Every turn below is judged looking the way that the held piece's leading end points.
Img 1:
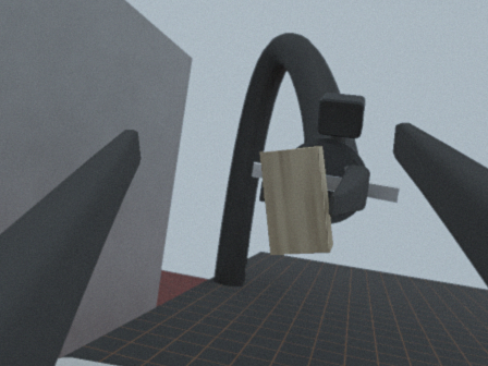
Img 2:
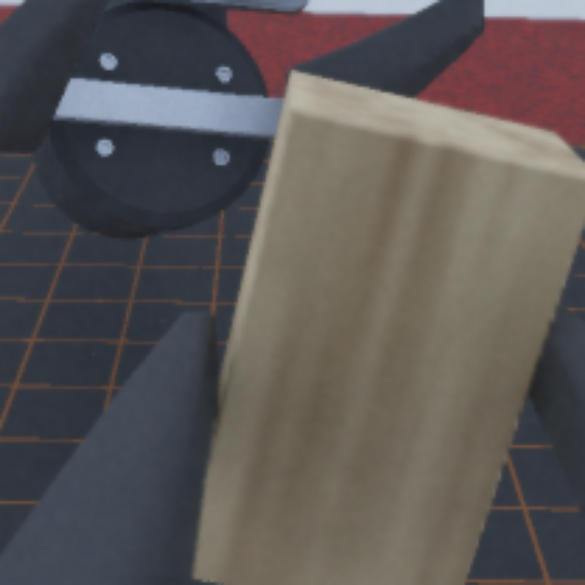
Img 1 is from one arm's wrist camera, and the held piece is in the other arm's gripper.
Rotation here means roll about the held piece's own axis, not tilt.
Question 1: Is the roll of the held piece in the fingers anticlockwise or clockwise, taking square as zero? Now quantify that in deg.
Clockwise, 14.8°

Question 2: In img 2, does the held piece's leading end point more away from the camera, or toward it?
Away

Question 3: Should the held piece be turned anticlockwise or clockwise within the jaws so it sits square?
Anticlockwise
